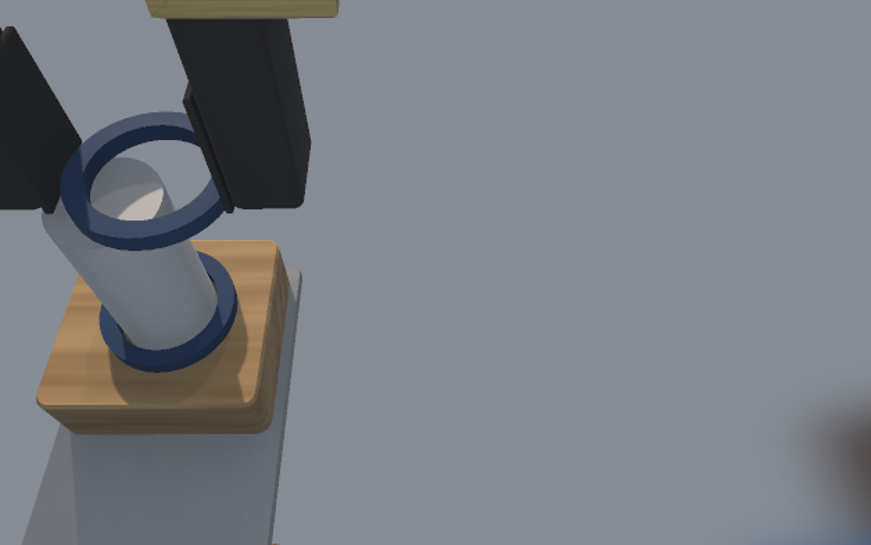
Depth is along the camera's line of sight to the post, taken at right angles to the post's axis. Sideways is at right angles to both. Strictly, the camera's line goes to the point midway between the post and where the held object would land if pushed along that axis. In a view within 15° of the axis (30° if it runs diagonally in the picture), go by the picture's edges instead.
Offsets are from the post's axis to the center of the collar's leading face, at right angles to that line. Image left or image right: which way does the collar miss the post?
Image right
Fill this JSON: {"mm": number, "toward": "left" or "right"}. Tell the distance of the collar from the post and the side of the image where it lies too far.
{"mm": 9.6, "toward": "right"}
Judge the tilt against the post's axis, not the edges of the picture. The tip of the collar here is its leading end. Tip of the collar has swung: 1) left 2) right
1
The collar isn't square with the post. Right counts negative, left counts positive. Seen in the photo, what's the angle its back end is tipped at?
-2°
